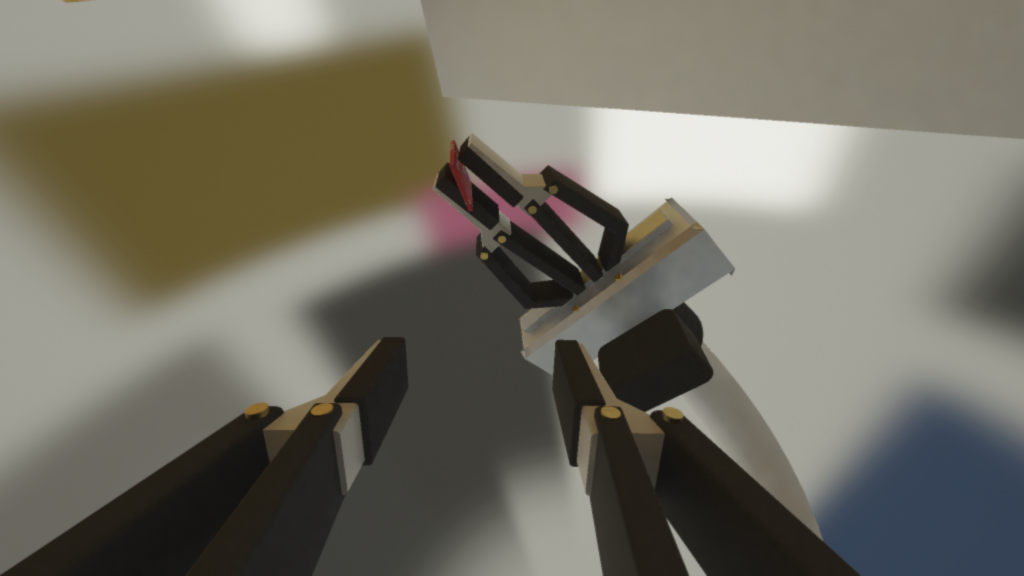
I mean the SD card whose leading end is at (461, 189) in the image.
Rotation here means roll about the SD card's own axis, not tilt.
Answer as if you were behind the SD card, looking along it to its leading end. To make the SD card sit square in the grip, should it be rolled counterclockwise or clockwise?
clockwise
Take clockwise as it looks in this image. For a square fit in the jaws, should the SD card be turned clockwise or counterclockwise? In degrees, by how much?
counterclockwise, 30°
